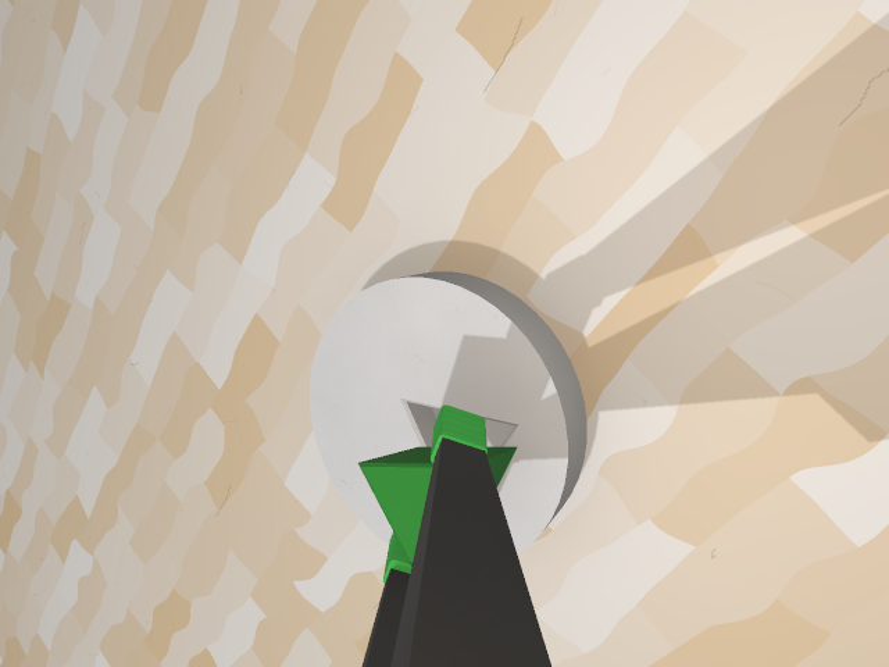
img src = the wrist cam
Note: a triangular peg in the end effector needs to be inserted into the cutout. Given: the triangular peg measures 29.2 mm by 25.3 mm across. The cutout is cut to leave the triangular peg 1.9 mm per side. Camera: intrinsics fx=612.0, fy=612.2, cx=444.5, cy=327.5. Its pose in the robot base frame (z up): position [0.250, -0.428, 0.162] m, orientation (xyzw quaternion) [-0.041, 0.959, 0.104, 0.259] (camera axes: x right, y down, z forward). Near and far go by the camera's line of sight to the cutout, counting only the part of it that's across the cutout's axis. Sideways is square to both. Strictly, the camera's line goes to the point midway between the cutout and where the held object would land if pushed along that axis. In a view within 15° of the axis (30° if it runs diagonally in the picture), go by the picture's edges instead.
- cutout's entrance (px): (455, 447)
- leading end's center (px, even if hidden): (468, 477)
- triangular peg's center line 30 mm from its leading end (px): (427, 496)
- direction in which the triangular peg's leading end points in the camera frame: [0.36, 0.08, 0.93]
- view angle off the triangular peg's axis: 21 degrees
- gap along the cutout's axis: 6 mm
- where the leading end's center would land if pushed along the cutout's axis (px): (478, 469)
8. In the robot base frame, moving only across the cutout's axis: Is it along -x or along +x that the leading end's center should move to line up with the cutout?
+x
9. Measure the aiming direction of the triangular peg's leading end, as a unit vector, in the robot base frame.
[0.13, 0.27, -0.95]
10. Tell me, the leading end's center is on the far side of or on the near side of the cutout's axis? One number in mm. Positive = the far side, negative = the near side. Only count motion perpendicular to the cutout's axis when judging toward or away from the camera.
-2
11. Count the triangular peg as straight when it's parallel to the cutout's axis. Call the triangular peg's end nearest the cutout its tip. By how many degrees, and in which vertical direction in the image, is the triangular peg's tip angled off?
6° down
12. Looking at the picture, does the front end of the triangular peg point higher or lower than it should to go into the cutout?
lower
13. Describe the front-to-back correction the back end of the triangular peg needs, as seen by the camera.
Leaning away from the camera
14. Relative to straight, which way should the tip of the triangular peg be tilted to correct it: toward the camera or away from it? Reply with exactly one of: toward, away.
toward
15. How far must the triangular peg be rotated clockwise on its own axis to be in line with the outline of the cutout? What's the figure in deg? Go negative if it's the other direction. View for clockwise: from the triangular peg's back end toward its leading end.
11
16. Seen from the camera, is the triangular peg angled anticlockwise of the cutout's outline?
Yes
